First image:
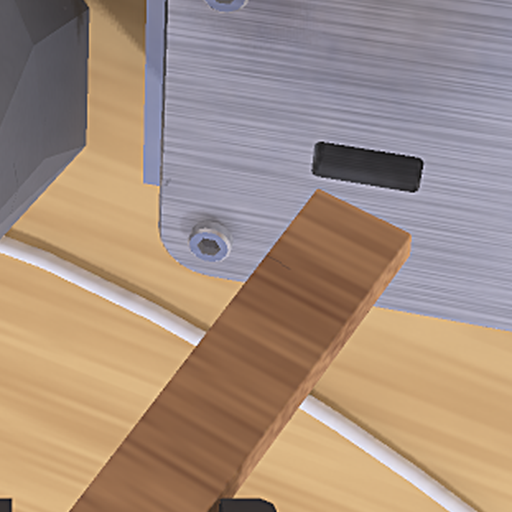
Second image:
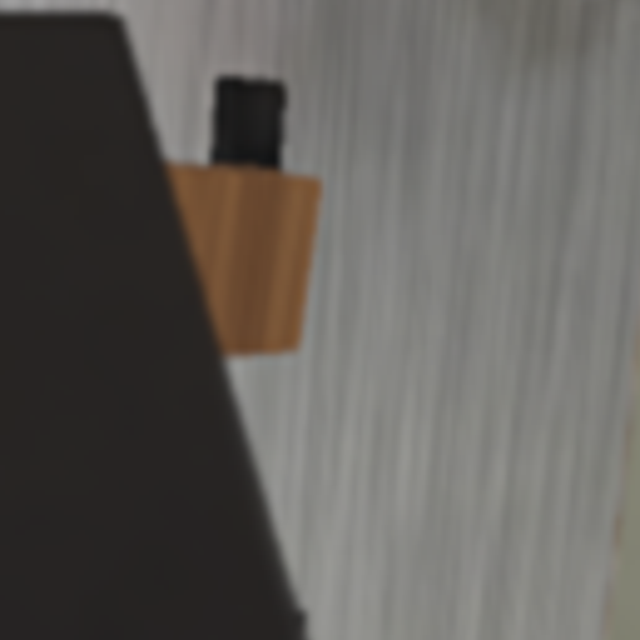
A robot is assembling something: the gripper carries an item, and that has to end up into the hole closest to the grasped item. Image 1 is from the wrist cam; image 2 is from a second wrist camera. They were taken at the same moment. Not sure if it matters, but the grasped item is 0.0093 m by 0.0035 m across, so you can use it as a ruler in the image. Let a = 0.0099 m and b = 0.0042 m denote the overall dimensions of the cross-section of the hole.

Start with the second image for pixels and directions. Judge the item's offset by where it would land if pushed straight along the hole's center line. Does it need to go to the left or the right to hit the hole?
left
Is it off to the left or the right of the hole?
right
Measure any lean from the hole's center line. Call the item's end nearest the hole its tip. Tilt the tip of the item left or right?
Left
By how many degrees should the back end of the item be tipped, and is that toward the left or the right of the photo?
18°, toward the right.
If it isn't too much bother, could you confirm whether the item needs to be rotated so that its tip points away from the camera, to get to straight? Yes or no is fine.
No
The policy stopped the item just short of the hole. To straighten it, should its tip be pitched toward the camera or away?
Its tip should be pitched toward the camera.
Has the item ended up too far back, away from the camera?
Yes
